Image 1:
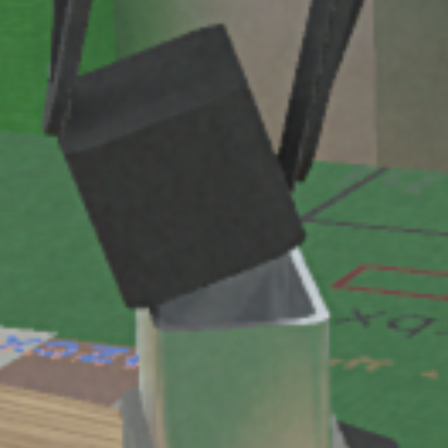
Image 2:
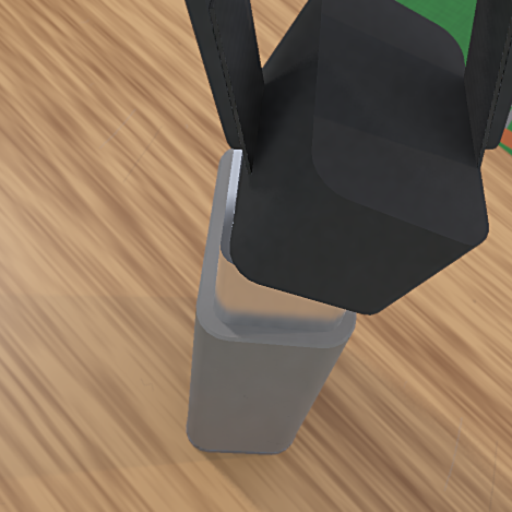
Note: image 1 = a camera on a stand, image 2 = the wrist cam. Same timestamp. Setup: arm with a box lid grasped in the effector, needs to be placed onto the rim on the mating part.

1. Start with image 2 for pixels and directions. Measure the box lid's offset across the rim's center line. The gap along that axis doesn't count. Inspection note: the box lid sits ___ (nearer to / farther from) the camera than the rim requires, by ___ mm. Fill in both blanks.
Nearer to, 6.4 mm

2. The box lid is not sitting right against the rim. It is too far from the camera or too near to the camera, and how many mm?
Too near to the camera, by 6.4 mm.

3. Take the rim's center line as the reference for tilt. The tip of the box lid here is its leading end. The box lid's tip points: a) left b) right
a

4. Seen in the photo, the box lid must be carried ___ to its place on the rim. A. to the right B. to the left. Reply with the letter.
B
